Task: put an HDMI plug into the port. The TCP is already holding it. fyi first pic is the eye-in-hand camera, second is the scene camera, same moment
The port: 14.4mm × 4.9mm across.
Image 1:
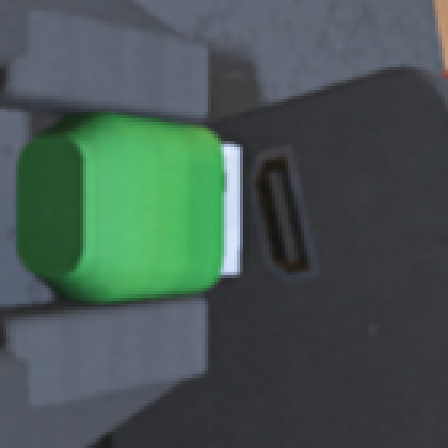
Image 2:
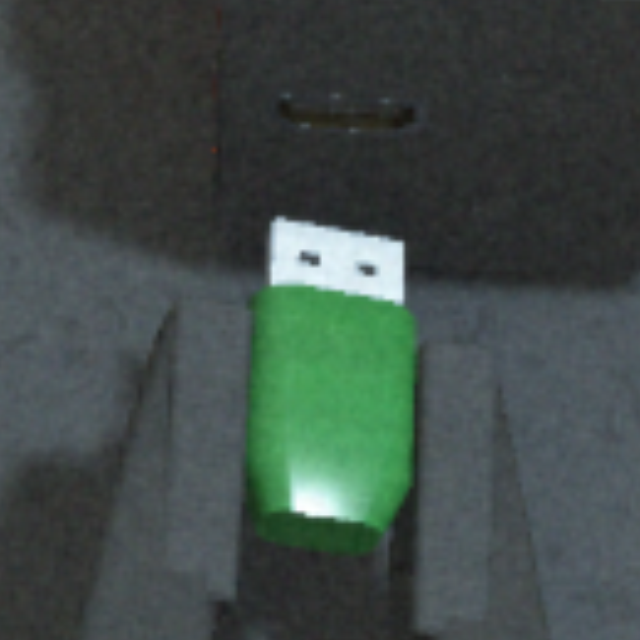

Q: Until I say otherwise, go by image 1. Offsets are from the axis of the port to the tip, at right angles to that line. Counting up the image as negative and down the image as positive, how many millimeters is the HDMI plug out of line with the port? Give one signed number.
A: -0.7 mm

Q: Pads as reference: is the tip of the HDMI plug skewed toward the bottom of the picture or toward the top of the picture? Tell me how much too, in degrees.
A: 1° down

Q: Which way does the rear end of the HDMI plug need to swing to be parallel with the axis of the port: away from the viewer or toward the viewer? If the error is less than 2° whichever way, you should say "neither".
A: neither

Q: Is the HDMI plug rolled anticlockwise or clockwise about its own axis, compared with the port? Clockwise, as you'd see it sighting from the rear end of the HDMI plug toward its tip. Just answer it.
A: clockwise

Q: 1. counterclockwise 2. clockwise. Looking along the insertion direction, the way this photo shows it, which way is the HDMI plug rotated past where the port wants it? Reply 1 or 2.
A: 2

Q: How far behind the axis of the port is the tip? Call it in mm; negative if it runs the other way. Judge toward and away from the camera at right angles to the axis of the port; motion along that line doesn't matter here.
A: 0.0
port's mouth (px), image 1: (280, 216)
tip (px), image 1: (222, 210)
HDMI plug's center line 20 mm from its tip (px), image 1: (132, 208)
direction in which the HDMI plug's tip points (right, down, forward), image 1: [0.40, 0.00, 0.92]
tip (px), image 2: (333, 239)
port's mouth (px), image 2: (346, 115)
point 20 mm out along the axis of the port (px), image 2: (338, 281)
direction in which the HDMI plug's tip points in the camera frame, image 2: [0.07, -0.91, 0.40]
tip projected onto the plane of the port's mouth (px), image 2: (340, 114)
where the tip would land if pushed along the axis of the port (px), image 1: (280, 210)

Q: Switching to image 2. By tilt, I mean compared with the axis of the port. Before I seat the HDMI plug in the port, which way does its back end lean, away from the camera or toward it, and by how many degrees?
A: Toward the camera, by 2 degrees.

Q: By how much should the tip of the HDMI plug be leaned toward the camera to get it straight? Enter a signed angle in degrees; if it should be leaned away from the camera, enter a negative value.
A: 2°
